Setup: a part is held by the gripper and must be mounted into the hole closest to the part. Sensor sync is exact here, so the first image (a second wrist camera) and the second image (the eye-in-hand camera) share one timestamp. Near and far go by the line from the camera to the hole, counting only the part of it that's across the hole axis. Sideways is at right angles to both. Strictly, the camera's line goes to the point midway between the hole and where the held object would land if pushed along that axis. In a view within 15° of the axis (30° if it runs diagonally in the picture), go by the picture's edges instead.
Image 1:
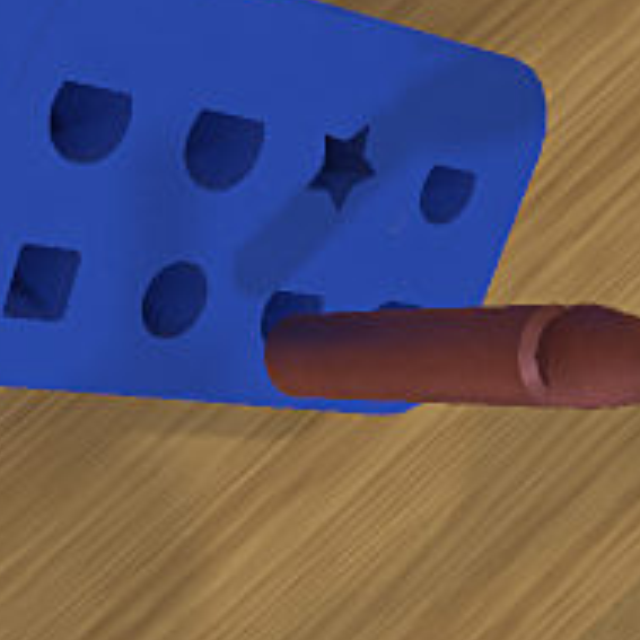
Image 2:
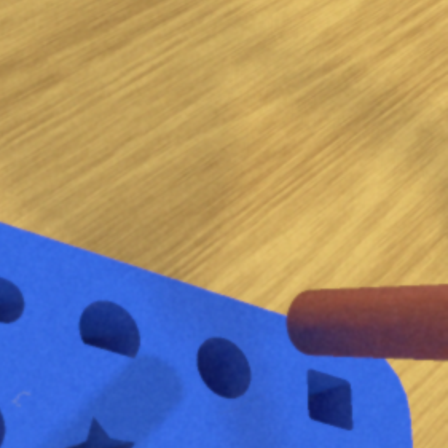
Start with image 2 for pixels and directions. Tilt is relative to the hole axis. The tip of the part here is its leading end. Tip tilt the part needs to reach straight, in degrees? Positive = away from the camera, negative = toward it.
-8°

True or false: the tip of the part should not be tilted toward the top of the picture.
True

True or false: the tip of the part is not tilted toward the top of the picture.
False

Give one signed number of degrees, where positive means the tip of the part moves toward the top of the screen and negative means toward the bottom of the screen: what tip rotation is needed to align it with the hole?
-19
